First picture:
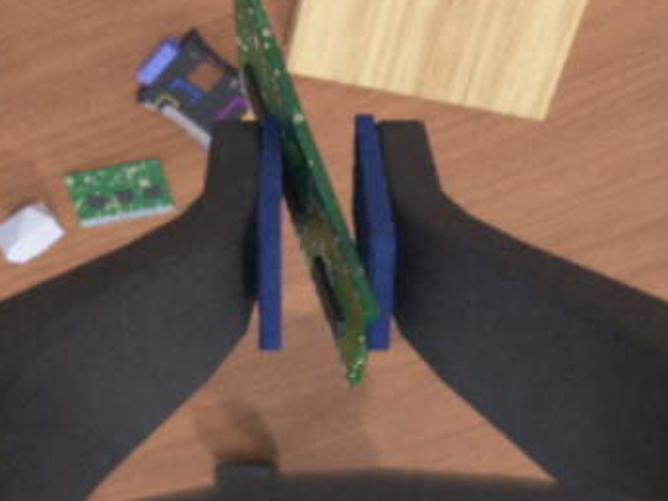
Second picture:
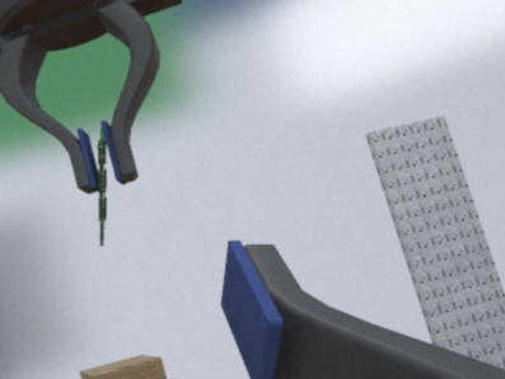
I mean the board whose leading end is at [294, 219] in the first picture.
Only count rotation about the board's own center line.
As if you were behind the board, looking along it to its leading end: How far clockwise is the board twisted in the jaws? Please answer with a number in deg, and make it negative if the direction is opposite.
-18
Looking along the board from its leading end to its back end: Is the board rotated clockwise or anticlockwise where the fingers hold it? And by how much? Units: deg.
18° clockwise
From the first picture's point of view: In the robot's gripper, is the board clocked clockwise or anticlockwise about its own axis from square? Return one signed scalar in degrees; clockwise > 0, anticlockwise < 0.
-18
